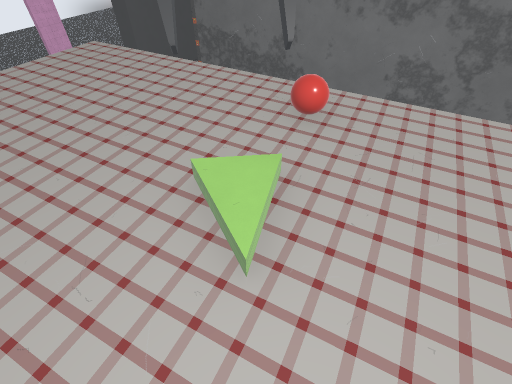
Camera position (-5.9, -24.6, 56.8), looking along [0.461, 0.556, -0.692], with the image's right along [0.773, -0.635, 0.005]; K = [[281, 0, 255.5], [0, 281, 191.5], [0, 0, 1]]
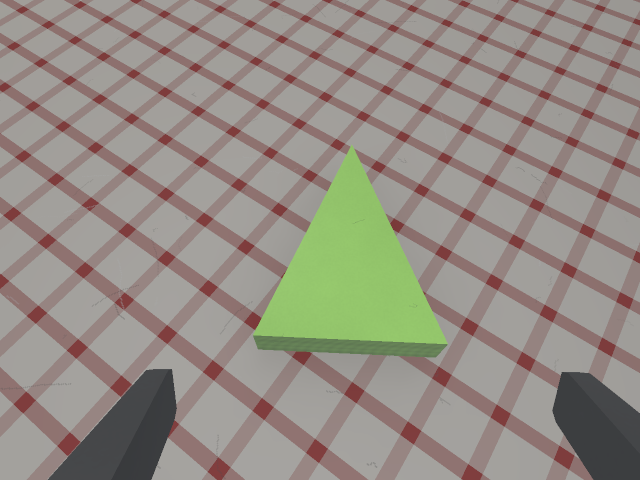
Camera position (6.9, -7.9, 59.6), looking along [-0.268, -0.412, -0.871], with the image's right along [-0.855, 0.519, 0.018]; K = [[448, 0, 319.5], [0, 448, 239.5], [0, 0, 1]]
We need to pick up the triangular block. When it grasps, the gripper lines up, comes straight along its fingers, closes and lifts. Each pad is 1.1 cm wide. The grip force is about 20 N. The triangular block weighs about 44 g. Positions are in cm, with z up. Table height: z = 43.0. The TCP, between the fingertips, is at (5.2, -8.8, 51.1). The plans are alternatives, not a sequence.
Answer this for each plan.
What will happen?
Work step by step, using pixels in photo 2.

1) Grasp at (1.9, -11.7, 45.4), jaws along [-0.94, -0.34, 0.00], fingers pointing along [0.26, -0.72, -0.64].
Open fingertips: (317, 376) and (435, 226)
Their height above the table: 2.4 cm
Way in: clear.
Between the pads: nothing. They close 0.4 cm to the side of it.
Answer: The fingers miss it, and close on air.

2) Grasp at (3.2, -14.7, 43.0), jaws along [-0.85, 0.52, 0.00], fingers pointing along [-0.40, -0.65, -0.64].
Open fingertips: (217, 273) and (390, 274)
Their height above the table: 0.0 cm
Way in: a finger hits the triangular block at (411, 324).
Answer: A finger hits the triangular block on the way in.
